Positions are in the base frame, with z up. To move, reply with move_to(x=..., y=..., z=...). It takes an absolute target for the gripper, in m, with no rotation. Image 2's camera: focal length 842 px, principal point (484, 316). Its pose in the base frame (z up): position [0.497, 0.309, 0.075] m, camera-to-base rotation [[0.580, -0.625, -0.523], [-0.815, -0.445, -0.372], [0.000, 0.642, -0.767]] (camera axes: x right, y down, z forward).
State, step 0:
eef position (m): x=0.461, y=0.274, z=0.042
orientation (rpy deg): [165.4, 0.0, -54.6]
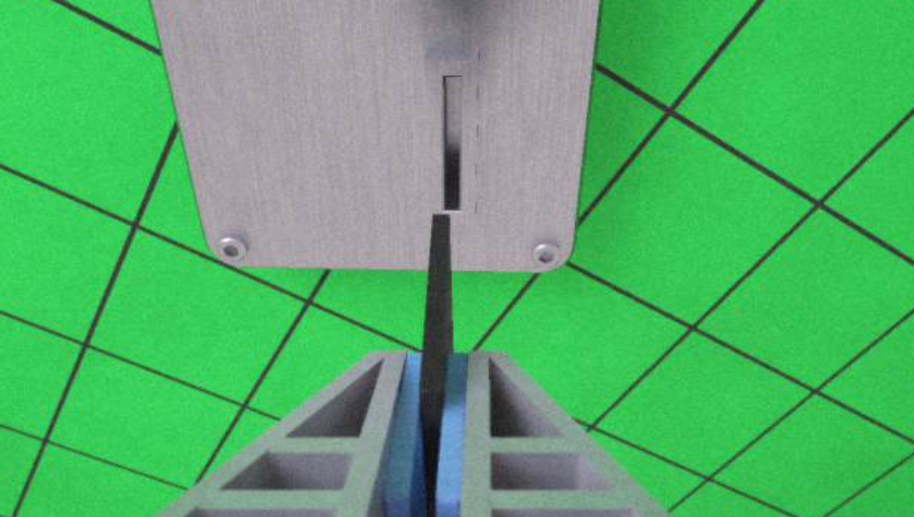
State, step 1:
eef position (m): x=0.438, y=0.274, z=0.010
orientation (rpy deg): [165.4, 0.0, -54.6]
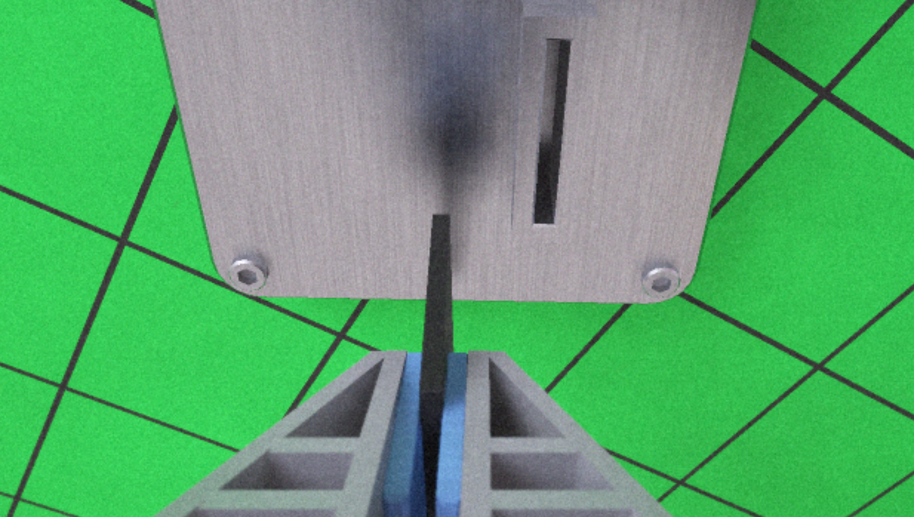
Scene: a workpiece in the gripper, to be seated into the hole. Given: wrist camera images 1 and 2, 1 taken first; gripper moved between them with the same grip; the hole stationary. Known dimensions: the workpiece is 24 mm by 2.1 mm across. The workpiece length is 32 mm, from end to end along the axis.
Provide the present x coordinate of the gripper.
0.438 m

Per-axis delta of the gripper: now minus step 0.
x=-0.023, y=0.000, z=-0.032

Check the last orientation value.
[165.4, 0.0, -54.6]

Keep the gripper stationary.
move_to(x=0.438, y=0.274, z=0.010)
